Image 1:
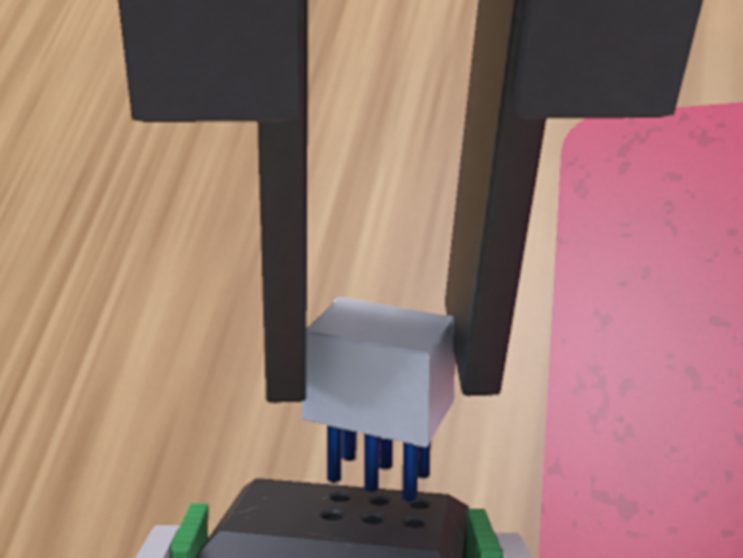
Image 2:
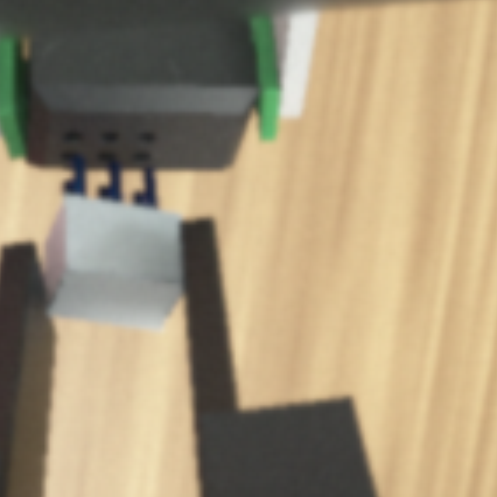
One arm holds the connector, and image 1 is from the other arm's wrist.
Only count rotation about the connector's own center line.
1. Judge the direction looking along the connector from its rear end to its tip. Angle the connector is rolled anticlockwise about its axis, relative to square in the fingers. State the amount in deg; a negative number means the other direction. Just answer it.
-26

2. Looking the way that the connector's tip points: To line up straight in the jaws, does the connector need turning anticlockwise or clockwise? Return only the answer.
Anticlockwise

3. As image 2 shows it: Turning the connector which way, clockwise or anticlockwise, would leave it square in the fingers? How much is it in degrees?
Anticlockwise, 26°
